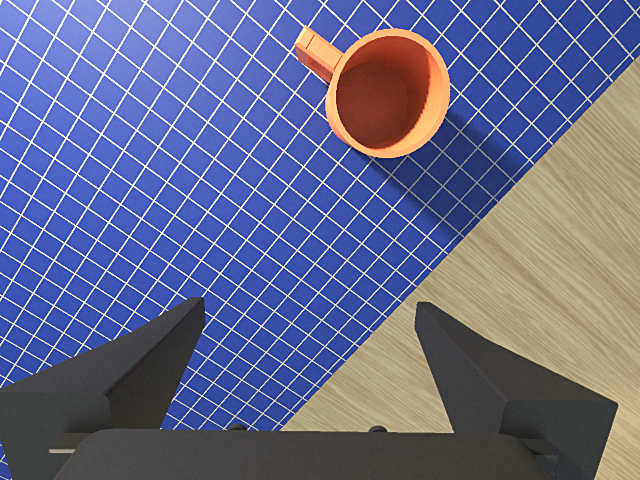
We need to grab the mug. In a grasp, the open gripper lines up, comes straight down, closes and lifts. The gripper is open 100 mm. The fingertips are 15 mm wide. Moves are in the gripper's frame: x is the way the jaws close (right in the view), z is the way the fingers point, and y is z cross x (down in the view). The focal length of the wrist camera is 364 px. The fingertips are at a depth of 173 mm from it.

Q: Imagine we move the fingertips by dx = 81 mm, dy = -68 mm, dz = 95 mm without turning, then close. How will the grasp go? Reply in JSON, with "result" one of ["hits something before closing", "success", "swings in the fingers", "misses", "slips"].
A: {"result": "hits something before closing"}

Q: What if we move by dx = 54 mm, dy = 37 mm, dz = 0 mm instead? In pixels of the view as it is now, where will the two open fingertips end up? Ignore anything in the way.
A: [316, 378] and [512, 381]

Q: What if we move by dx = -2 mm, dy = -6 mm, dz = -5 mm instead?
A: [195, 304] and [414, 308]

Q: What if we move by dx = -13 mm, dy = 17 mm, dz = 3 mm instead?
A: [182, 338] and [384, 342]

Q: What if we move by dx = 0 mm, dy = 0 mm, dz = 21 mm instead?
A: [216, 291] and [405, 295]

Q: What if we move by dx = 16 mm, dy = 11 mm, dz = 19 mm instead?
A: [247, 312] and [433, 316]

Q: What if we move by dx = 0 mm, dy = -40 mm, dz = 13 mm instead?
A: [207, 220] and [417, 225]

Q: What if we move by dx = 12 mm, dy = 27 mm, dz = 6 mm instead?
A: [236, 353] and [430, 357]
